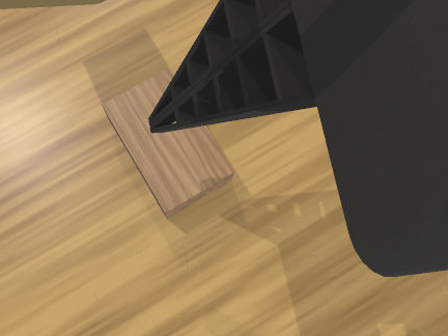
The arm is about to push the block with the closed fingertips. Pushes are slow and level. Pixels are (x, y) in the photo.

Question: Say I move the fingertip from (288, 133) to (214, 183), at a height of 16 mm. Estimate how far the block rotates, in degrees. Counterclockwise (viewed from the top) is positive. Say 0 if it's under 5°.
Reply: -14
